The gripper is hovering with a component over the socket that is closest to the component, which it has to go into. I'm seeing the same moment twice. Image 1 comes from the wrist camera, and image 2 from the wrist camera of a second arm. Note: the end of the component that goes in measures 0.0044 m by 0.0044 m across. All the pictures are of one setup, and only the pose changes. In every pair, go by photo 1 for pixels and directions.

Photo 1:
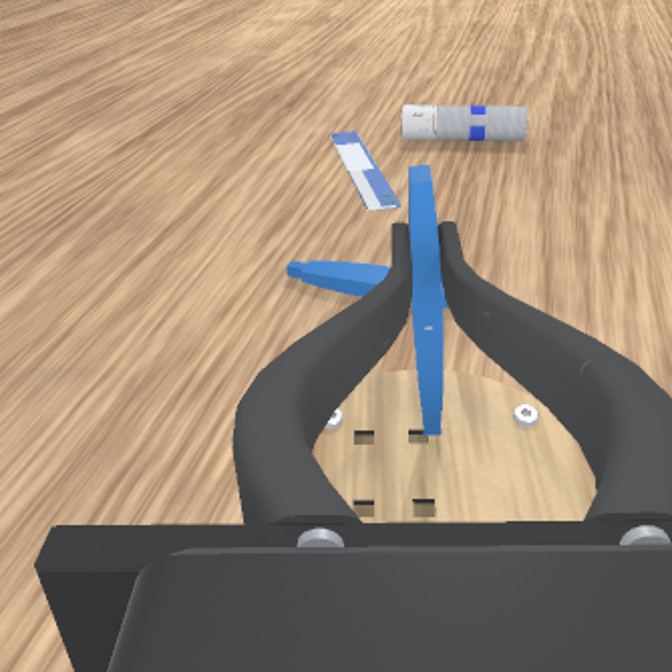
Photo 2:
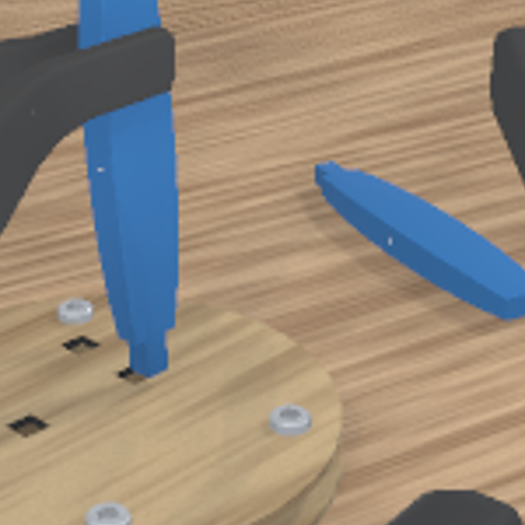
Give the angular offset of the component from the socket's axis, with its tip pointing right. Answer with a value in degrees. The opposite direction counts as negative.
+3
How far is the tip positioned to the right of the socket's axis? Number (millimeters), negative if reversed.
+3.4

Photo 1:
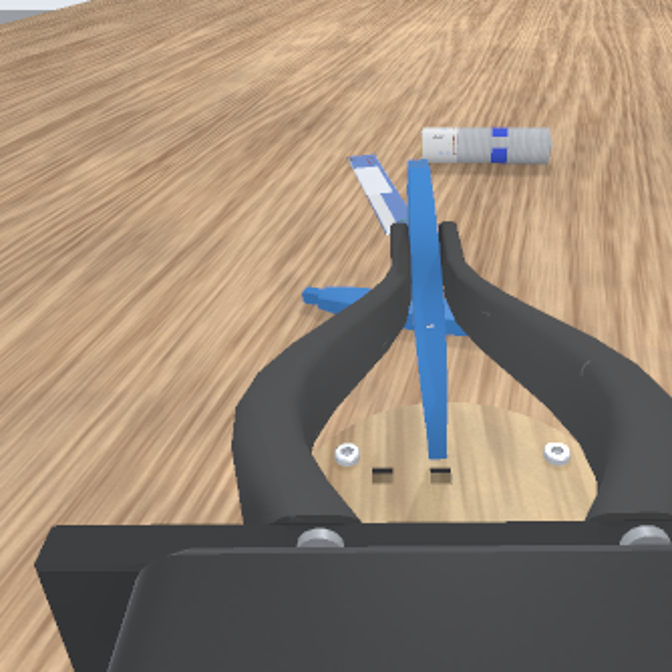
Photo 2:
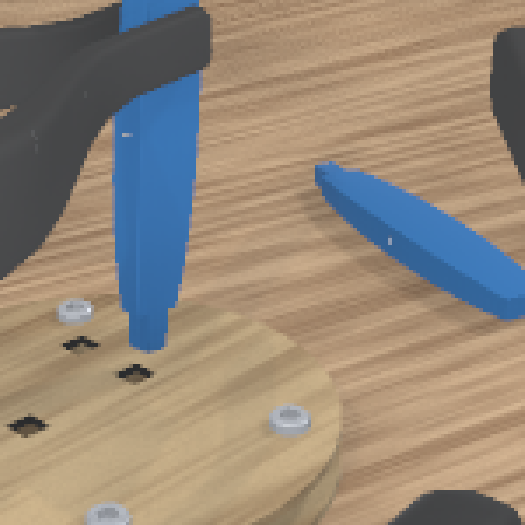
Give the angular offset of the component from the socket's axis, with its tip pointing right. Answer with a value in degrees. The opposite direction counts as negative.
+4
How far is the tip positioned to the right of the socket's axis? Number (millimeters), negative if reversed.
-0.9

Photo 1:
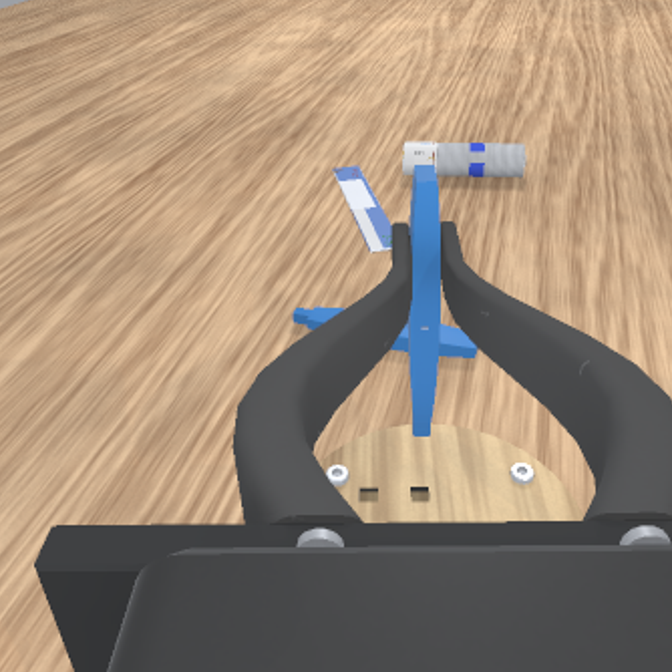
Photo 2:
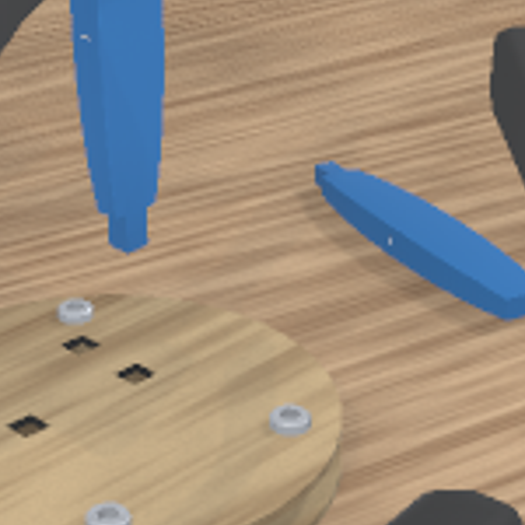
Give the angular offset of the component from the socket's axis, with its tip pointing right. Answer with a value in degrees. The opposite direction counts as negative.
0
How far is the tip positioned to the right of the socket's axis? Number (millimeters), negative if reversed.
0.0

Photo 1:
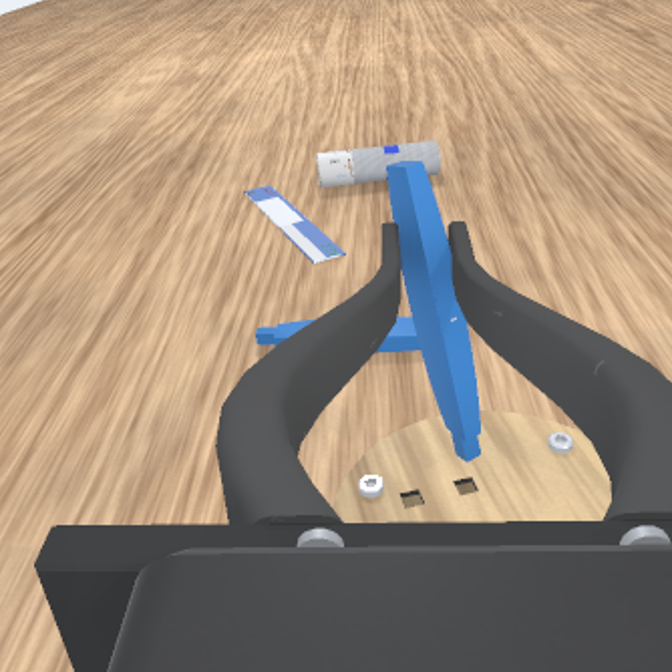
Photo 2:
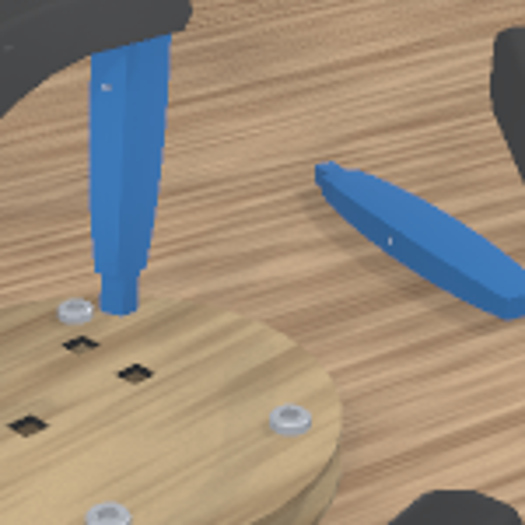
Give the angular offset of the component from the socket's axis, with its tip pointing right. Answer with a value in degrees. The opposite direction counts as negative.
+11
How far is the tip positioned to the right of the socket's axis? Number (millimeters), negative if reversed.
+0.8
